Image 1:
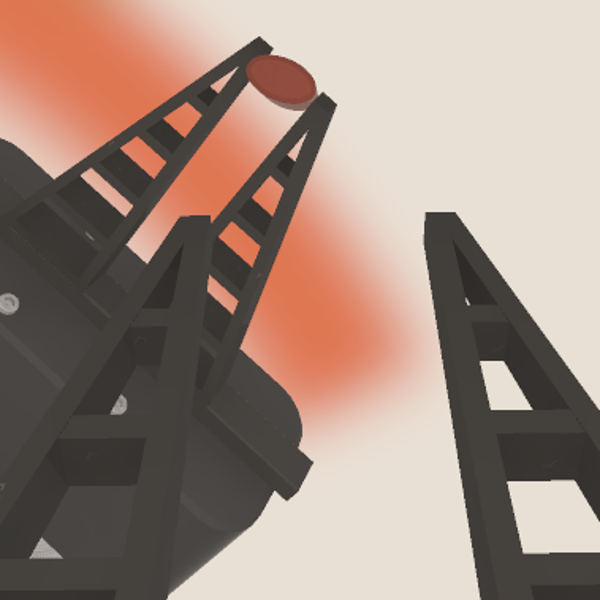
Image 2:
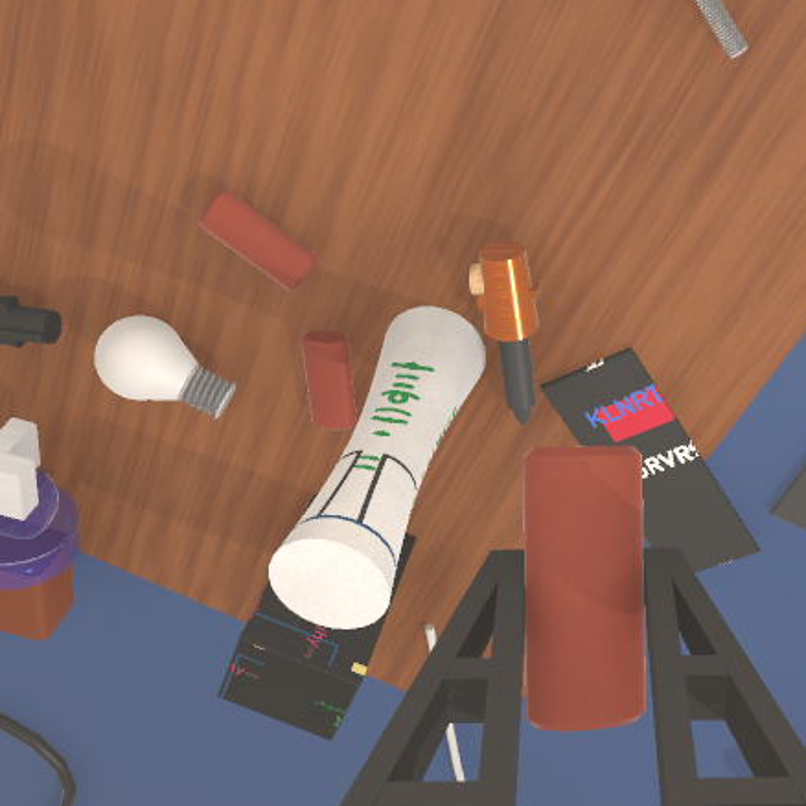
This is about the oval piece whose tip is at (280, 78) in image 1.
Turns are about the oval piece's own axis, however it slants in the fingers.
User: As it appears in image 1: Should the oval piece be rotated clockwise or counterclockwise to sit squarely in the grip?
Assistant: clockwise

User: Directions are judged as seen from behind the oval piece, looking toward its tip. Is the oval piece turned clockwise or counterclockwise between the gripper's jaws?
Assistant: clockwise

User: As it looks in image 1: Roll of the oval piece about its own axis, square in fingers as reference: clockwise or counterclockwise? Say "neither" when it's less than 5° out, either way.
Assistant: counterclockwise
